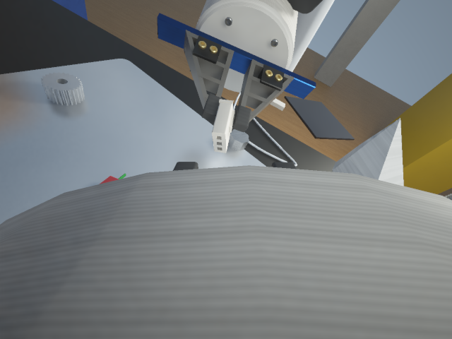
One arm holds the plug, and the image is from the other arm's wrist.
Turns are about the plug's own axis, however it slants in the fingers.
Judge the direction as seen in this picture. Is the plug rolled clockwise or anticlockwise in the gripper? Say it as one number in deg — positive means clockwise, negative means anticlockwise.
-19
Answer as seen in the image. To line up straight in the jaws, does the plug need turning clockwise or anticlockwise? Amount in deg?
19 degrees clockwise
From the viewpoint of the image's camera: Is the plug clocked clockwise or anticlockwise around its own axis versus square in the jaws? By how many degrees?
19 degrees anticlockwise
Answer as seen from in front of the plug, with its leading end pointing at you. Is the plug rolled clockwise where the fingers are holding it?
No
